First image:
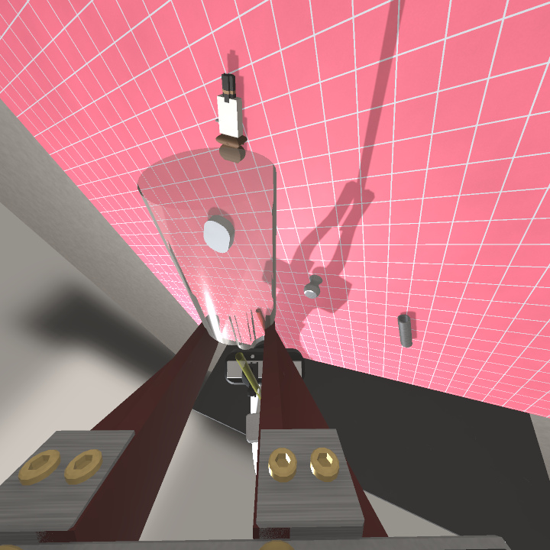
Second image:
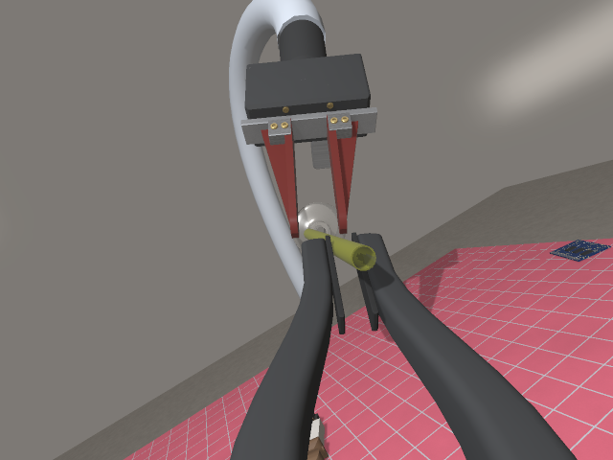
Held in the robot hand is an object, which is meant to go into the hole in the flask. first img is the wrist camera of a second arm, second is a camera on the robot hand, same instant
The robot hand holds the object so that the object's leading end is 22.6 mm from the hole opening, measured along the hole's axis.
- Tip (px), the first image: (239, 356)
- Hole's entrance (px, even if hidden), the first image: (246, 340)
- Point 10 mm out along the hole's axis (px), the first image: (247, 347)
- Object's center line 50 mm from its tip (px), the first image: (251, 379)
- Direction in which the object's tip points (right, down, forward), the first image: [-0.10, -0.66, -0.74]
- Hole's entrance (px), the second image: (320, 232)
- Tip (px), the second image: (309, 233)
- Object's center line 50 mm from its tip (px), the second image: (321, 239)
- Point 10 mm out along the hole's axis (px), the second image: (321, 233)
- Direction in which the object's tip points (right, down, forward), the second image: [-0.10, -0.04, 0.99]
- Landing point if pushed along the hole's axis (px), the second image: (308, 231)
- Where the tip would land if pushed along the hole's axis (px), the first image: (234, 342)
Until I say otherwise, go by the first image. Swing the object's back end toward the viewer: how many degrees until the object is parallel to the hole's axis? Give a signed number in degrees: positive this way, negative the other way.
-2.3
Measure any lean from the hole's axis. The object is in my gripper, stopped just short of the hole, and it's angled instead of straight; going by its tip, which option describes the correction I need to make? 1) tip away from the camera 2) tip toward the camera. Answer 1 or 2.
2
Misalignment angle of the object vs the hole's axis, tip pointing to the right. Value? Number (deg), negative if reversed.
-5.2
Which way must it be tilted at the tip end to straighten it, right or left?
right
